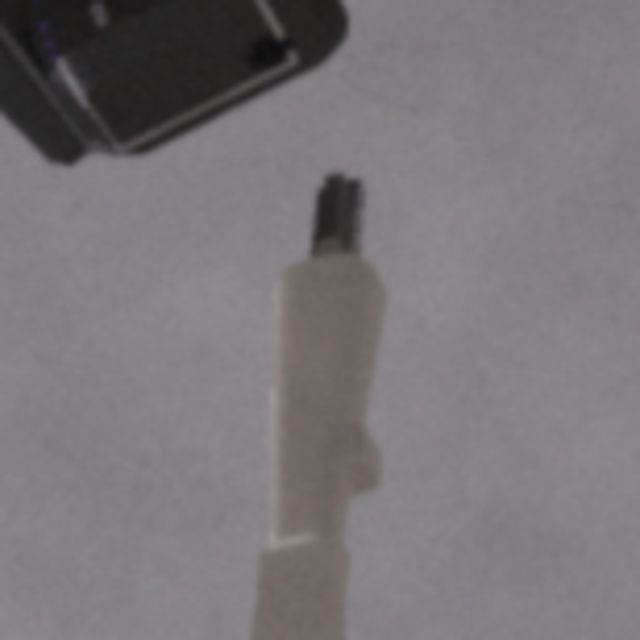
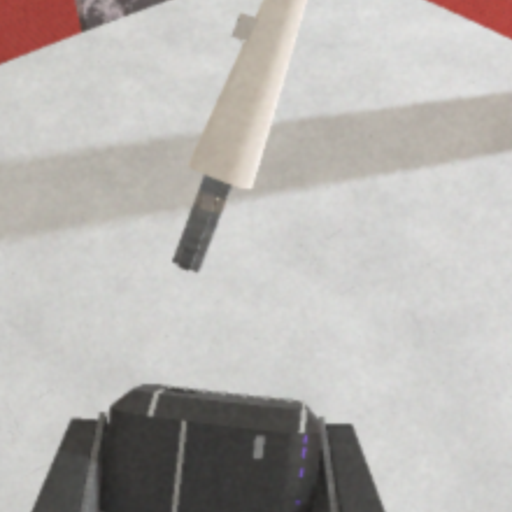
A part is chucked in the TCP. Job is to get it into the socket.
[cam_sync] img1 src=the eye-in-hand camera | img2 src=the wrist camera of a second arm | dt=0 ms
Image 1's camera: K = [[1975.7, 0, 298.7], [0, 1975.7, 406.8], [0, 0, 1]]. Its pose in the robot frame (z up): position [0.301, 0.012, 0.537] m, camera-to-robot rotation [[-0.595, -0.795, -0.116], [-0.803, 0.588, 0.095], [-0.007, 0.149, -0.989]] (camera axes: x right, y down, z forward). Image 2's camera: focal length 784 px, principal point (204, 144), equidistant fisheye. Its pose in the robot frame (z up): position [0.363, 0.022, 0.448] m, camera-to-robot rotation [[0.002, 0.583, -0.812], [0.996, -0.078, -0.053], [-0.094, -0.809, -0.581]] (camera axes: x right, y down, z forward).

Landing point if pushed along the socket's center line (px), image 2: (172, 388)
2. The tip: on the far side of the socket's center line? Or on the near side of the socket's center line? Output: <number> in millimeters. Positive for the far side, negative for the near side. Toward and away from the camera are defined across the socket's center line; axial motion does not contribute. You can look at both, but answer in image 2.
1
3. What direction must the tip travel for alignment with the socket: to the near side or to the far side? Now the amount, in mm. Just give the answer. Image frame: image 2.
Near side, 1 mm
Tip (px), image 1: (341, 188)
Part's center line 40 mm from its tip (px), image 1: (302, 587)
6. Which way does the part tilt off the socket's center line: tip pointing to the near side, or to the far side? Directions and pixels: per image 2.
Far side
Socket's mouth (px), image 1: (268, 53)
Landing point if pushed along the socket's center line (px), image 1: (285, 57)
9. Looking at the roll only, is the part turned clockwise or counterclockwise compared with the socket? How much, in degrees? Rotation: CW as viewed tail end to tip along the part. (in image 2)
Unclear from this view: probably between 11° clockwise and 21° counterclockwise. I'd look again from closer, or from another side.
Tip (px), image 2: (186, 266)
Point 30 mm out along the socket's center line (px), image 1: (385, 332)
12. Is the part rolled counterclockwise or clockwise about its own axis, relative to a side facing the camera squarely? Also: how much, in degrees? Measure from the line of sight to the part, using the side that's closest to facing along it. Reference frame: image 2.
Can't tell exactly from this view: probably between 18° clockwise and 20° counterclockwise. A closer look or another angle would help.
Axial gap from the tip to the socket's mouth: 15 mm
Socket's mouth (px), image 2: (179, 390)
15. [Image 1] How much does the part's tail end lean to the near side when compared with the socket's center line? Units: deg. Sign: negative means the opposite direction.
15
